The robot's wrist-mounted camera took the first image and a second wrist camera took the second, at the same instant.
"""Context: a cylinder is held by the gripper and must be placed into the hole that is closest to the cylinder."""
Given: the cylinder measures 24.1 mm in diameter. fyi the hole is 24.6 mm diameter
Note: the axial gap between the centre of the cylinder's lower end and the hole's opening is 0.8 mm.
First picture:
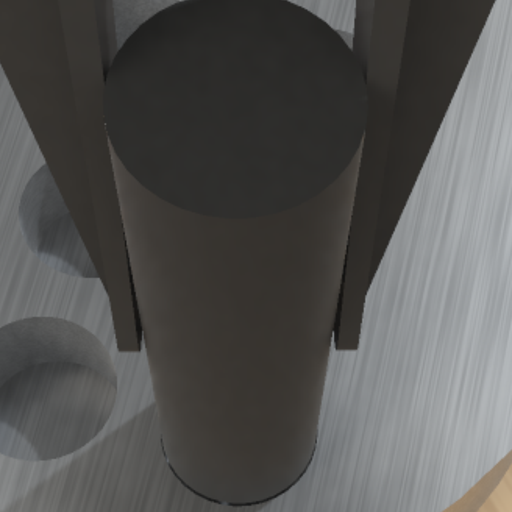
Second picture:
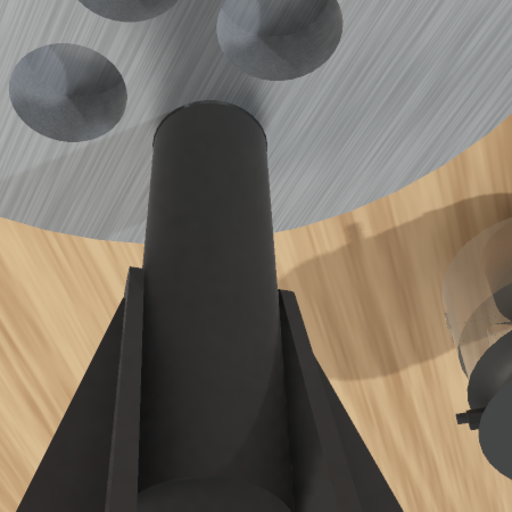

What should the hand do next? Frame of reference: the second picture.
It's lined up and straight, so slide it straight in.
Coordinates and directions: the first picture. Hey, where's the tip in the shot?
(239, 429)
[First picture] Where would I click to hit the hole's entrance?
(239, 431)
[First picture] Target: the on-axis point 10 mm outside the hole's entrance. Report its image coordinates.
(238, 407)
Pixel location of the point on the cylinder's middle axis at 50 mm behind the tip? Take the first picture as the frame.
(237, 280)
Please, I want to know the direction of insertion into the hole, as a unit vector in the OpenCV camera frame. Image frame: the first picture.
[-0.02, 0.31, 0.95]
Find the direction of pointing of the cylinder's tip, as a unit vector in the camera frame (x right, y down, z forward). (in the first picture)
[-0.02, 0.31, 0.95]
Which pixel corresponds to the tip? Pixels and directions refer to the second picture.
(209, 149)
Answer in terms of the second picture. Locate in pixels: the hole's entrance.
(209, 147)
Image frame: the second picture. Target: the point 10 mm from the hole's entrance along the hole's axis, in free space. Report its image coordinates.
(209, 177)
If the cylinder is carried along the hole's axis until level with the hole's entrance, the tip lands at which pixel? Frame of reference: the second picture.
(209, 147)
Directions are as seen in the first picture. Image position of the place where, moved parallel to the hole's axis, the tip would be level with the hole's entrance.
(239, 431)
